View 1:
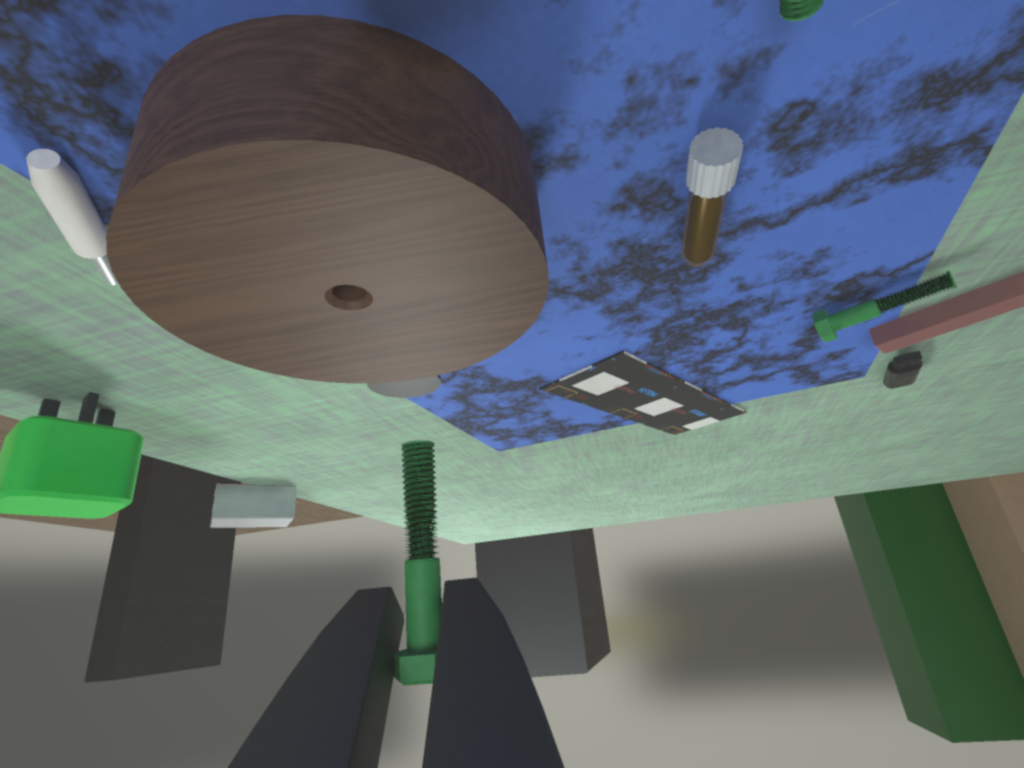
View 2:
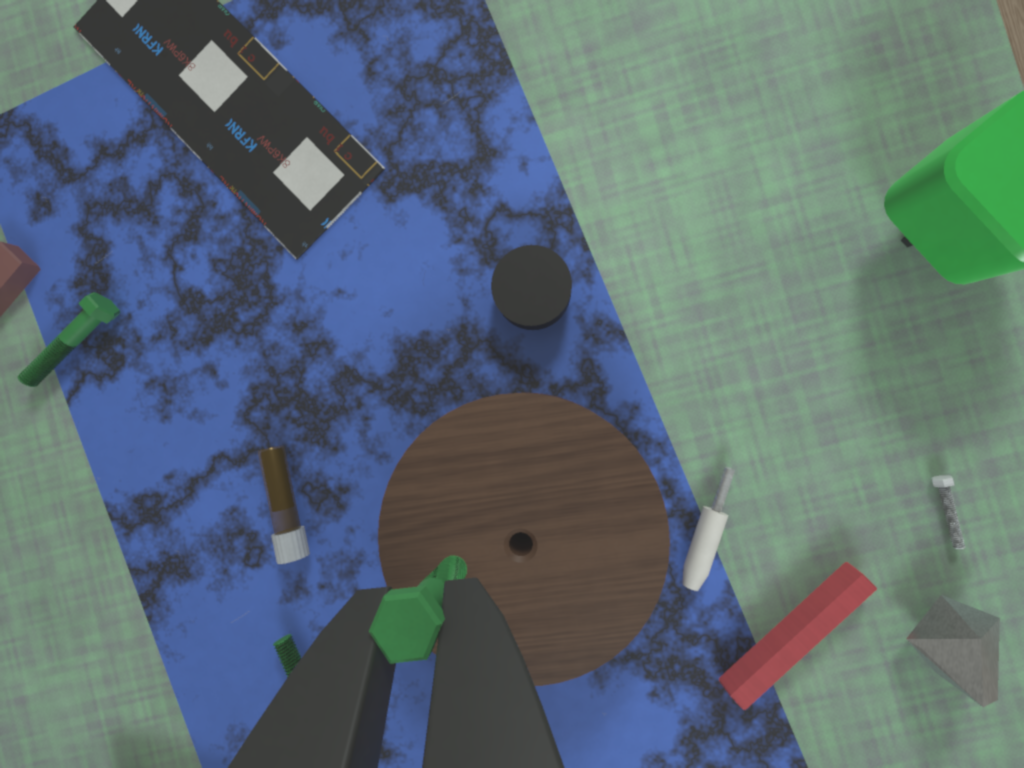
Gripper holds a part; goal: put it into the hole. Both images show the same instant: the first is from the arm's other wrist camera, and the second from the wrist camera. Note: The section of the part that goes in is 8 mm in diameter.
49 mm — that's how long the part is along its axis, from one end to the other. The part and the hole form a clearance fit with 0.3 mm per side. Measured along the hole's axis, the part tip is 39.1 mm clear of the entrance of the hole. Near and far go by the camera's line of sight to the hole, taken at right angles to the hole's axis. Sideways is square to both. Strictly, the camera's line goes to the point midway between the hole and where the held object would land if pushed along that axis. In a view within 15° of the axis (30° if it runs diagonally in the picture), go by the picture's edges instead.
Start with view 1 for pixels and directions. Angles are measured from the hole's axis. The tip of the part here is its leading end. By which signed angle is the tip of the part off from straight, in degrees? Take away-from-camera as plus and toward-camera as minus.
-6°

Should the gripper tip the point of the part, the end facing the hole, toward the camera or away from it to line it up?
Away from it

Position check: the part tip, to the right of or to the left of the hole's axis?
Right

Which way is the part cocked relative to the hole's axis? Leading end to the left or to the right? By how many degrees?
1° left

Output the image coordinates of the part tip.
(417, 443)

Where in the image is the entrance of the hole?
(349, 298)

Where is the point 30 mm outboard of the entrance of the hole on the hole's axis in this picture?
(344, 407)

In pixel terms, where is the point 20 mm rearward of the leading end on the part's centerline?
(421, 531)

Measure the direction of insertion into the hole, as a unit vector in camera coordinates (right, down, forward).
[-0.09, -0.91, 0.40]

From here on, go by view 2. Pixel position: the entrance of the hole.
(520, 545)

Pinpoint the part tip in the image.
(453, 569)

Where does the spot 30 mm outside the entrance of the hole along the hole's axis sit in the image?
(513, 575)

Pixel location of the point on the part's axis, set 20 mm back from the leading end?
(438, 588)

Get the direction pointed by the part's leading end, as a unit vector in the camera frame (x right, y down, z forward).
[0.08, 0.12, 0.99]

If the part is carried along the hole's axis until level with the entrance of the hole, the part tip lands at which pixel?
(475, 532)

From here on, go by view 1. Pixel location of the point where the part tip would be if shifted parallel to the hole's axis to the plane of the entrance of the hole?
(415, 302)
